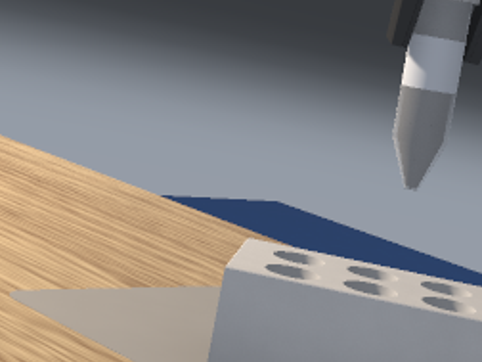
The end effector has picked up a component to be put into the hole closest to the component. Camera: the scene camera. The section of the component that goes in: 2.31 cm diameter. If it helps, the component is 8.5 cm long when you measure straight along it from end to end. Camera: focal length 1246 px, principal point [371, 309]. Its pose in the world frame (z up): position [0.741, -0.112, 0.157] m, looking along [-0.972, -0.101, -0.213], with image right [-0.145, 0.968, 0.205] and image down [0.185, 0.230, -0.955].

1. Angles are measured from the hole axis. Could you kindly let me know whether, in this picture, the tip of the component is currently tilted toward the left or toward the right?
The tip is tilted toward the right.
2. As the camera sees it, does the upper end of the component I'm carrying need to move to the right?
Yes
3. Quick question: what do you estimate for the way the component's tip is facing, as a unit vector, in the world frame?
[0.00, 0.04, -1.00]
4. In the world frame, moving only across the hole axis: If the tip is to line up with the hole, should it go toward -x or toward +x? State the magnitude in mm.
Can't tell exactly from this view: somewhere between 1.0 mm +x and 17.0 mm +x. A closer look or another angle would help.
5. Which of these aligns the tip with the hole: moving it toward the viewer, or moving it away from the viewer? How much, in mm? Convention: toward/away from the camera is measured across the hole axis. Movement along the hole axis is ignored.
Can't tell exactly from this view: somewhere between 7.0 mm toward and 10.0 mm away. A closer look or another angle would help.
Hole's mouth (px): [370, 288]
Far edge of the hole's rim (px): [372, 283]
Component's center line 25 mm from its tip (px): [421, 130]
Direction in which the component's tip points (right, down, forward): [-0.17, 0.96, 0.21]
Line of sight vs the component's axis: 84°
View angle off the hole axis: 79°
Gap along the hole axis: 45.0 mm
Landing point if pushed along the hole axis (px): [388, 291]
